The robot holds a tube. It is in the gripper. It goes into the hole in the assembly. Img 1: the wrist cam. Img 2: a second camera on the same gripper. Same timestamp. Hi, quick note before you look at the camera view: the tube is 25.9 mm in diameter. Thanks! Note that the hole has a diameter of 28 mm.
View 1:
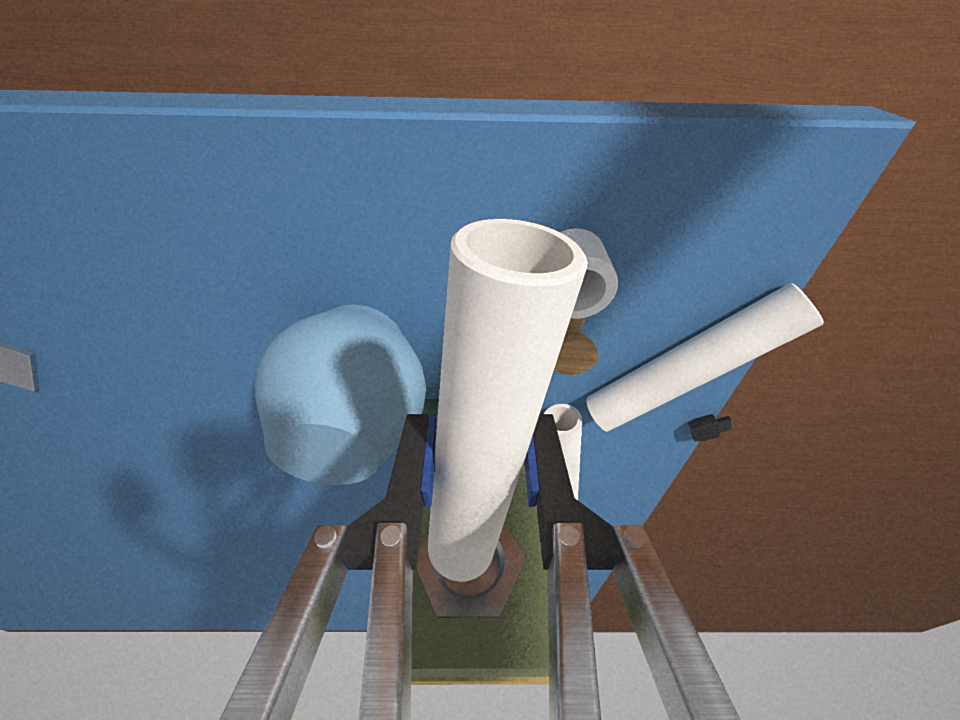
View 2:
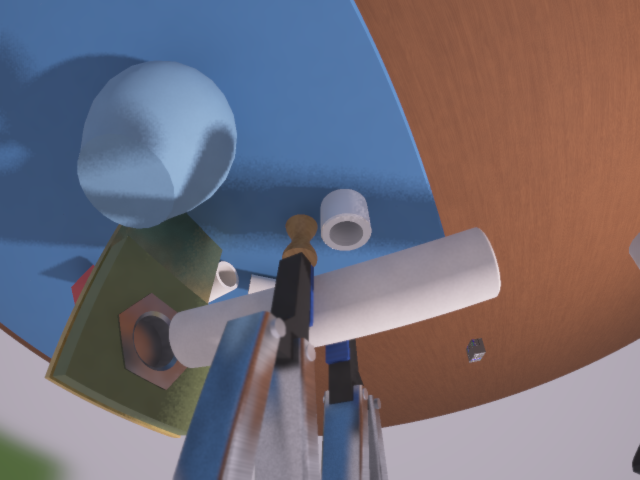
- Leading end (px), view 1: [461, 546]
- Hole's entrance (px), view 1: [469, 559]
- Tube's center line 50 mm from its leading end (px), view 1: [475, 474]
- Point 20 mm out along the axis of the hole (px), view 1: [468, 541]
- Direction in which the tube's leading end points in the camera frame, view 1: [-0.12, 0.75, 0.65]
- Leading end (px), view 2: [188, 339]
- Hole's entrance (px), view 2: [157, 340]
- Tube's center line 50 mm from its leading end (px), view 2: [288, 318]
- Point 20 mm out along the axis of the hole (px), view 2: [181, 334]
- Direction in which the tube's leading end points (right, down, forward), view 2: [-0.93, 0.29, 0.22]
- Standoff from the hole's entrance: 30 mm
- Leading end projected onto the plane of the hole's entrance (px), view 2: [150, 348]
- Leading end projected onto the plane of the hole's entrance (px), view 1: [463, 573]
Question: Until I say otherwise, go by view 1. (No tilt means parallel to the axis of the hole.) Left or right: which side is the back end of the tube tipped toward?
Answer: Right
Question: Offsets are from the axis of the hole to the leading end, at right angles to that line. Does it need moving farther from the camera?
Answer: Yes.
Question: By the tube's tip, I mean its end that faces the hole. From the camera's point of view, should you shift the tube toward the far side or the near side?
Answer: The far side
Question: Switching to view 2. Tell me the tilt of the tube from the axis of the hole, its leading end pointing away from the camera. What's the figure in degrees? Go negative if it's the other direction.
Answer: -7
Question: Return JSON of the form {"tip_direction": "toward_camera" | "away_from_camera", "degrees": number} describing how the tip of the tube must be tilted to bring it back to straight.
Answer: {"tip_direction": "away_from_camera", "degrees": 7}
